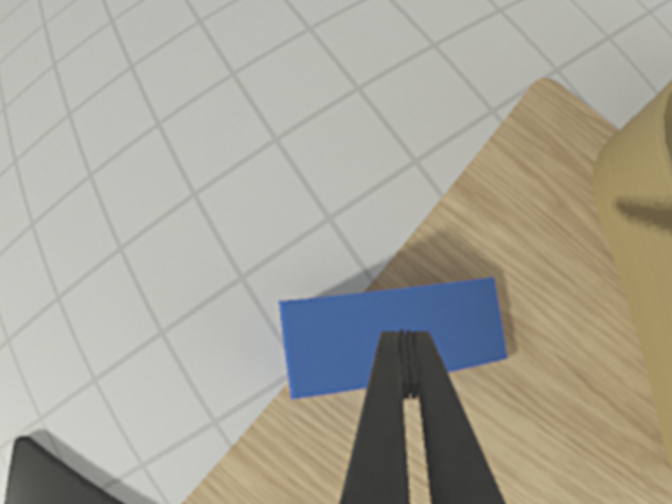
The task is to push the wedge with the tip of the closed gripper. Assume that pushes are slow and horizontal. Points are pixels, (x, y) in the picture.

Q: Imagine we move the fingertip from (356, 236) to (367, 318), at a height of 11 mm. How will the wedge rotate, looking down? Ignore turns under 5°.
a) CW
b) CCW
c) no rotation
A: c
